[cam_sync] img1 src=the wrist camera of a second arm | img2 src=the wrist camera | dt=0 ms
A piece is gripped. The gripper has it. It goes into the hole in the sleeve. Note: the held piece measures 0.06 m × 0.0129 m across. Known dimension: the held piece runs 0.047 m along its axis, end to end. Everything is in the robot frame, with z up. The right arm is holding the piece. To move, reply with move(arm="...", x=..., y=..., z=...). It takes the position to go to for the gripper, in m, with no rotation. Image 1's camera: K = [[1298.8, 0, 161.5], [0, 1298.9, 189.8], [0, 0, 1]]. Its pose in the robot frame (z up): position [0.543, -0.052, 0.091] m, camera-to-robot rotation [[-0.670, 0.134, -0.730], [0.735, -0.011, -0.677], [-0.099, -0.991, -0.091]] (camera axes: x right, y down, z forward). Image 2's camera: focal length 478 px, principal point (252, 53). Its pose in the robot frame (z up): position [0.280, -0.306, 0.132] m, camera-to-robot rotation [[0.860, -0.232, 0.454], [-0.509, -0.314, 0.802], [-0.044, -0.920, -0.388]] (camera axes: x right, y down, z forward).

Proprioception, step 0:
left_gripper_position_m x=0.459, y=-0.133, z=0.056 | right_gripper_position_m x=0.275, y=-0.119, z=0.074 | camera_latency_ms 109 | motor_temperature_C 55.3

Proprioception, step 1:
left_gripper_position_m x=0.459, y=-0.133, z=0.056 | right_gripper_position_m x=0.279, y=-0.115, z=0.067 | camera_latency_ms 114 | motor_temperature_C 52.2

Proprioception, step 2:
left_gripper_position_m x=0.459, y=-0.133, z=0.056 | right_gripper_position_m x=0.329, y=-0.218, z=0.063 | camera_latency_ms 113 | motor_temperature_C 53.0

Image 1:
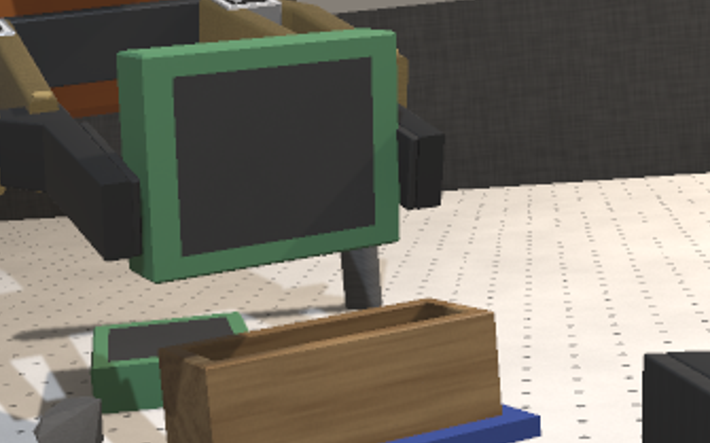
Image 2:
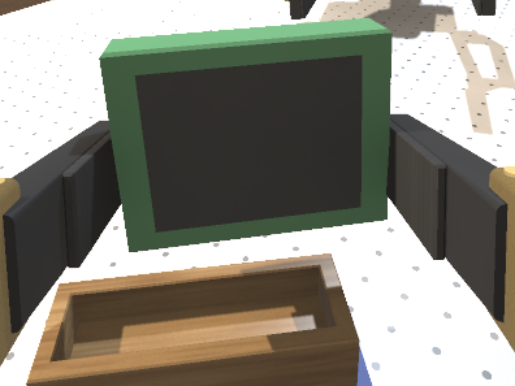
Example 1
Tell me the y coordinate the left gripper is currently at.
-0.133 m
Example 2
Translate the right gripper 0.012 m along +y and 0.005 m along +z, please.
move(arm="right", x=0.329, y=-0.206, z=0.068)
